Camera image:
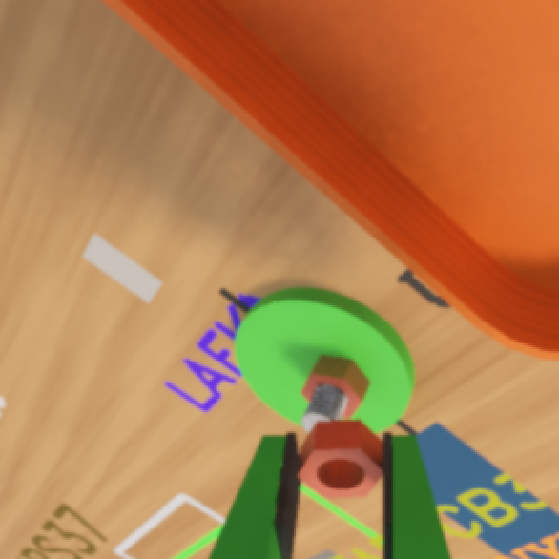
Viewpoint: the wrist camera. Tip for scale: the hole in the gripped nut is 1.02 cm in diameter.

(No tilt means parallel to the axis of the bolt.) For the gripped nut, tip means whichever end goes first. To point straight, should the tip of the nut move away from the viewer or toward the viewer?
toward
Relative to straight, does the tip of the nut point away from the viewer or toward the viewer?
away
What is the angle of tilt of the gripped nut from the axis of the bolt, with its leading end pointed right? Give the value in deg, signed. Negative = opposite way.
-14
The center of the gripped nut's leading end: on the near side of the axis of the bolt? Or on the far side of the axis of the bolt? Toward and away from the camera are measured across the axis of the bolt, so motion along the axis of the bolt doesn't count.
near side
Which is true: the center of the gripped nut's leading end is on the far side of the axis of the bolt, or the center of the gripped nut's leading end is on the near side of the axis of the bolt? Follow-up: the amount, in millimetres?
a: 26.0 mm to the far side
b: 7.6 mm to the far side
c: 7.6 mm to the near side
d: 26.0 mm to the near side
d
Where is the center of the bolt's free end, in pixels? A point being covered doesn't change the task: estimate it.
(317, 426)
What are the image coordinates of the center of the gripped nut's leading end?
(342, 444)
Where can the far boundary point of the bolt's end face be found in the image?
(313, 436)
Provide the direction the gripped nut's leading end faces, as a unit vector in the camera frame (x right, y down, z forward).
[0.00, -0.71, 0.70]
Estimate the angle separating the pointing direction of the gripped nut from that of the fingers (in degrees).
0°
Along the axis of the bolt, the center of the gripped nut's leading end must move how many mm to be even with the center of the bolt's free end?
21.6 mm
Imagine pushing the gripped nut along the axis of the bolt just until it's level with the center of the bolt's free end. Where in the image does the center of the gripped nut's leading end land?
(370, 377)
